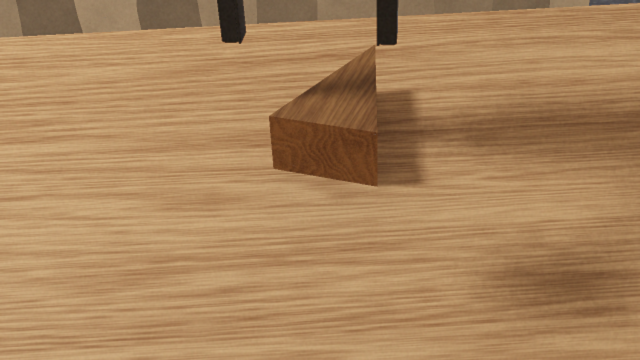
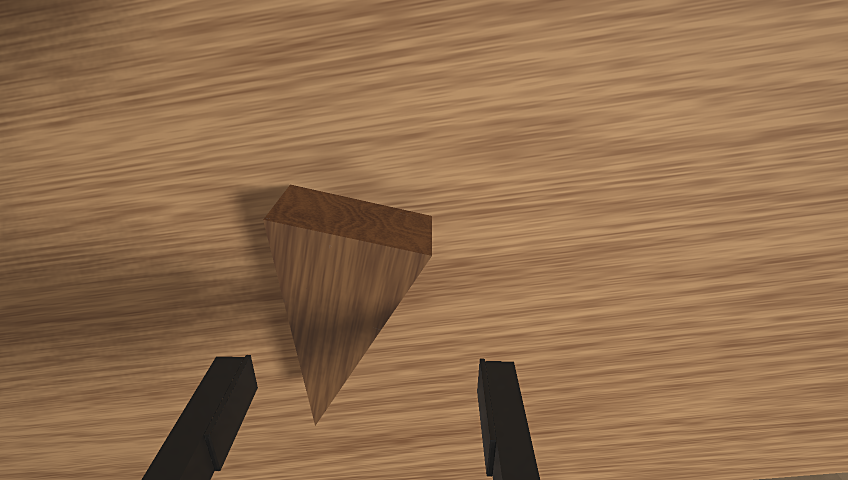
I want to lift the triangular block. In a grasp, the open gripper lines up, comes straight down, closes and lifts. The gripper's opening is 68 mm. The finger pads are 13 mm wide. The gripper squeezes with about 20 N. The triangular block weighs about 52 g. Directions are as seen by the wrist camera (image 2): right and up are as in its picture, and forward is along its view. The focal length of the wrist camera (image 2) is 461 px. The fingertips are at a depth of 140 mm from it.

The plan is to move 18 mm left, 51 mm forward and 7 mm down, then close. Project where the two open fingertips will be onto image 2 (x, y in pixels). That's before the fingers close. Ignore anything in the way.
[256, 353] and [420, 356]

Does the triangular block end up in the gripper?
Yes.

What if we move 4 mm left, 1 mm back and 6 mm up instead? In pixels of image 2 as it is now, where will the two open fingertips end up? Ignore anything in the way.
[239, 351] and [464, 354]
